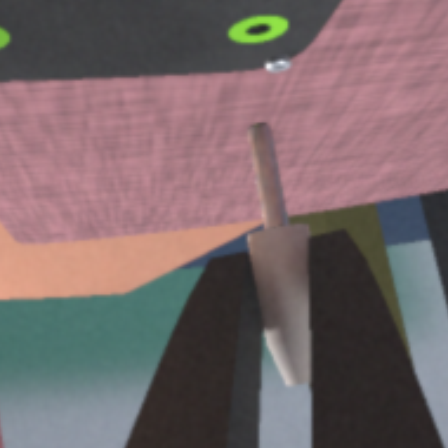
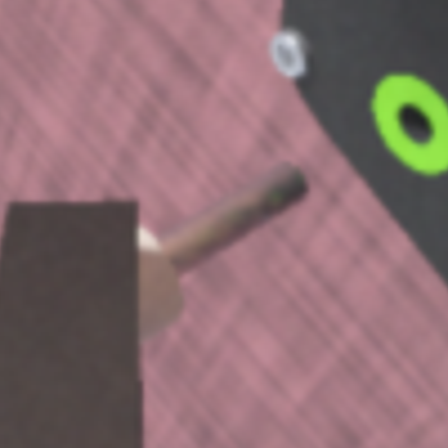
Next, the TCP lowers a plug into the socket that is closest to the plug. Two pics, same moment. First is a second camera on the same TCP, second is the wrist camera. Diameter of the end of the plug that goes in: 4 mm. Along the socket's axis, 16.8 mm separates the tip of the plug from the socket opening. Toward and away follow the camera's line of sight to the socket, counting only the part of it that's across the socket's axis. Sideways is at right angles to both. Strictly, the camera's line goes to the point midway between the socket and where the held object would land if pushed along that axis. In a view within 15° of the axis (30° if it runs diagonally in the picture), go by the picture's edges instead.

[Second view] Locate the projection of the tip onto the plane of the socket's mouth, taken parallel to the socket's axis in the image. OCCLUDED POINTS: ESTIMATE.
(417, 98)
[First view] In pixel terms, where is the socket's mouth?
(258, 29)
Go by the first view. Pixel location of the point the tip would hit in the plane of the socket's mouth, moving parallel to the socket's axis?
(242, 34)
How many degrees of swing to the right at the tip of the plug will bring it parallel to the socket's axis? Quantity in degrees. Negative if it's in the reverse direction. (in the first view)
-1
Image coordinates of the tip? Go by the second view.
(296, 178)
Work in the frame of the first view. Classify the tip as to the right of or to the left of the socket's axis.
left
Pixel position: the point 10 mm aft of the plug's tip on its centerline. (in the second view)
(214, 229)
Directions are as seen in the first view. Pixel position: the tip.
(258, 125)
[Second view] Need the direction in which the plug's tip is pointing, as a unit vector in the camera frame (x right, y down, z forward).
[0.74, -0.40, 0.54]
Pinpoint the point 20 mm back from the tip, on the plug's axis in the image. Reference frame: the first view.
(280, 243)
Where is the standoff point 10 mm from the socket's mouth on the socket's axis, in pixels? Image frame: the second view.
(346, 170)
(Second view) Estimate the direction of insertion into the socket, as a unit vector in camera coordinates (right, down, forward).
[0.73, -0.41, 0.54]
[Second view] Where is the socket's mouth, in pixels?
(415, 124)
